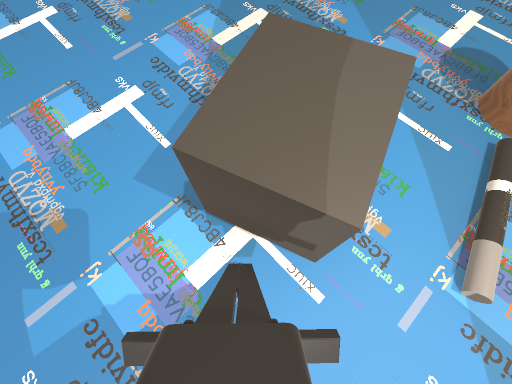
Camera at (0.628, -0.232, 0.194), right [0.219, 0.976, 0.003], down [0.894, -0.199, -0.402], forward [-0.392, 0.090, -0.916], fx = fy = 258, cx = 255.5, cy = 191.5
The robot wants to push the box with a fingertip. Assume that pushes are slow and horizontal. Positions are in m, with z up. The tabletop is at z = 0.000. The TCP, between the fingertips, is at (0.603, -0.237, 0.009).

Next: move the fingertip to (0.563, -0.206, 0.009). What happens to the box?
It slides along with almost no turn.

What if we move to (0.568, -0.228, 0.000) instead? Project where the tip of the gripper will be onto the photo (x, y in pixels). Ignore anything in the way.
(242, 221)
